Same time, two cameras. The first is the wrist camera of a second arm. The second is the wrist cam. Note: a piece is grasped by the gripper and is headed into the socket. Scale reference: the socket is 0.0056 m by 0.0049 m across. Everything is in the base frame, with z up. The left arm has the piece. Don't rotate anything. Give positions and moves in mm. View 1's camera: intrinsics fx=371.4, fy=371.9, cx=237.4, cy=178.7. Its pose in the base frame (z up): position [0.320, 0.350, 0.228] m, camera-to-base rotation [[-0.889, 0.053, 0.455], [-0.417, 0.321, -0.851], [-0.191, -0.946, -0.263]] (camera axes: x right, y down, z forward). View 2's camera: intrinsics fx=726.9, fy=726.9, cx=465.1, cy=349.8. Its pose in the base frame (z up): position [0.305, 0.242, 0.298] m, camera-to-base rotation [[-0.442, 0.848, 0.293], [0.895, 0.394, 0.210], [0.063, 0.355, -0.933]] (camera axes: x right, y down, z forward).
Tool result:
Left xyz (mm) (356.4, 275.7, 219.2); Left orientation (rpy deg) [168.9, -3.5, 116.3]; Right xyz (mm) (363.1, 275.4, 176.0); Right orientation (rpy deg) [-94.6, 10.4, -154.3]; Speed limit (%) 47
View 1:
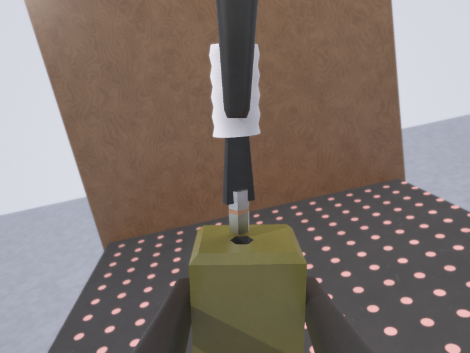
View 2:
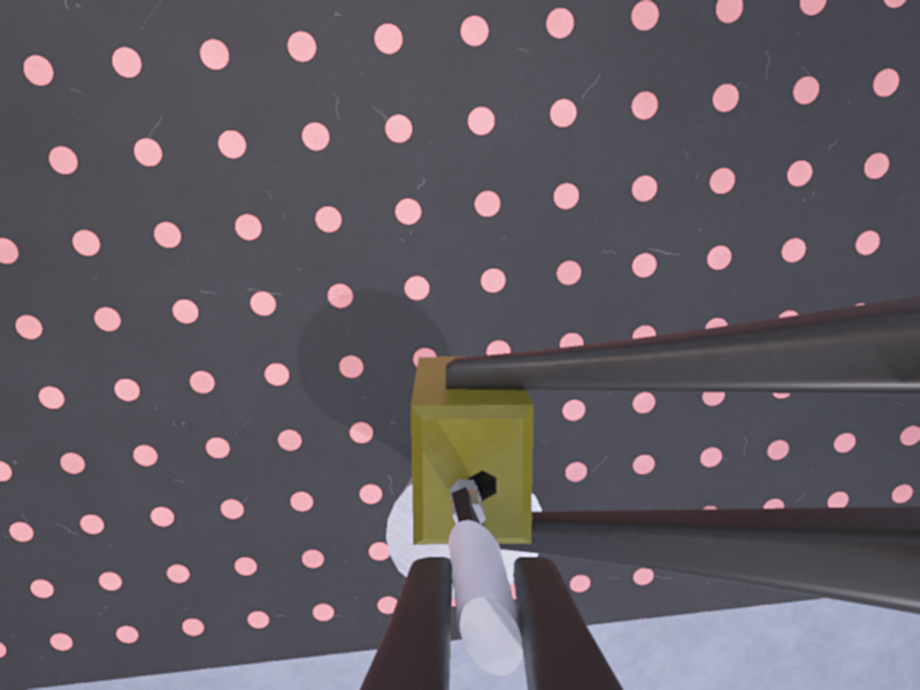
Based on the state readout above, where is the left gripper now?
(356.4, 275.7, 219.2)

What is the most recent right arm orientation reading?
[-94.6, 10.4, -154.3]
